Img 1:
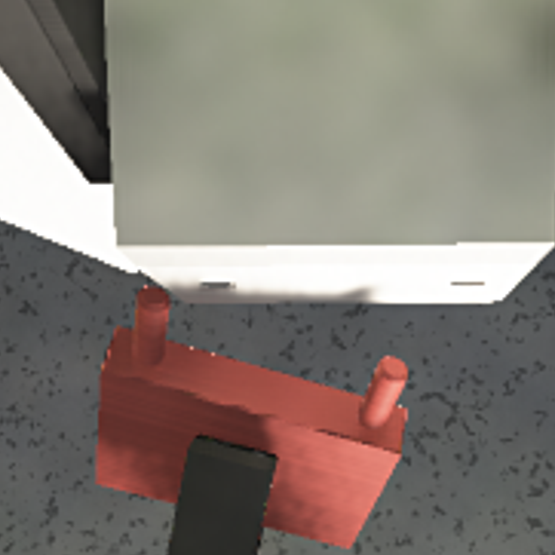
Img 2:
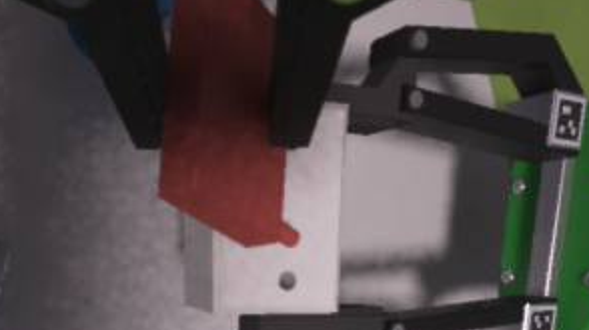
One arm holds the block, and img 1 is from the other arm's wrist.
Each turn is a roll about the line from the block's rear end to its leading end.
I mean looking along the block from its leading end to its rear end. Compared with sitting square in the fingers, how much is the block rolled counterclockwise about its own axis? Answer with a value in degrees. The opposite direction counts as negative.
5
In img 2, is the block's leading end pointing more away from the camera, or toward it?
away
